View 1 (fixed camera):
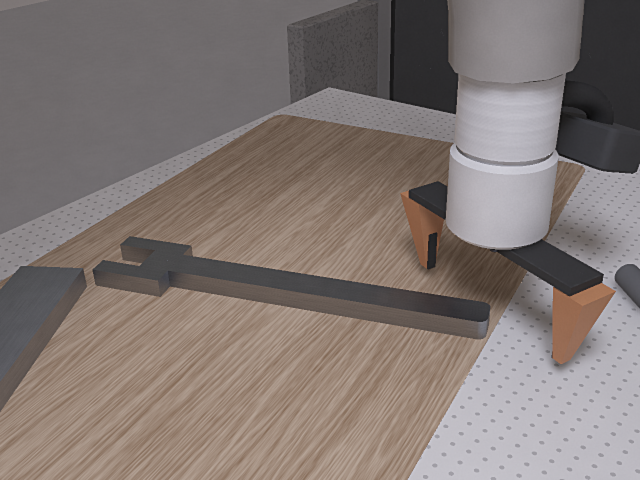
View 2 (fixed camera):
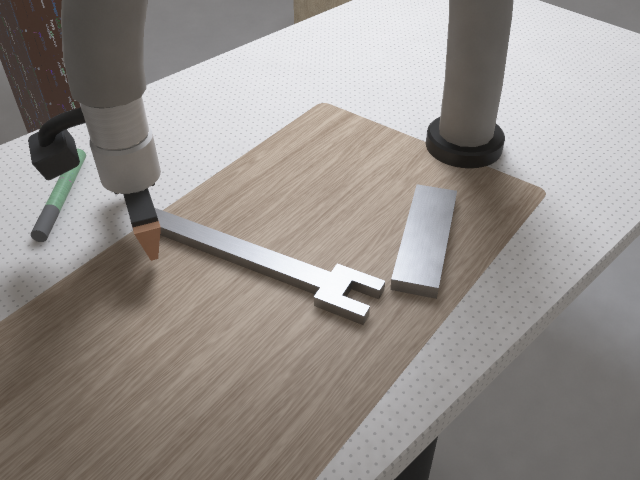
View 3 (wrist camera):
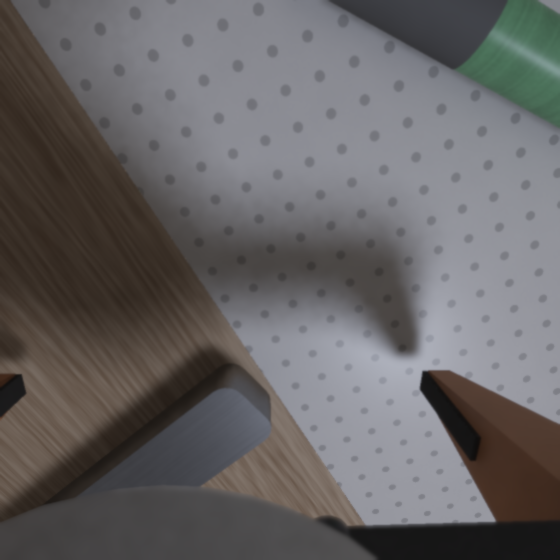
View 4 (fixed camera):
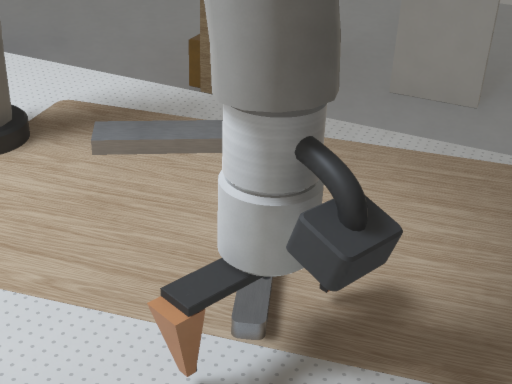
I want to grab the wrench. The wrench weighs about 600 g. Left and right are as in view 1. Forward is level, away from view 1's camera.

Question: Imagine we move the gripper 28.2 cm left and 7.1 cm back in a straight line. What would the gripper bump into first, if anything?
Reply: The wrench
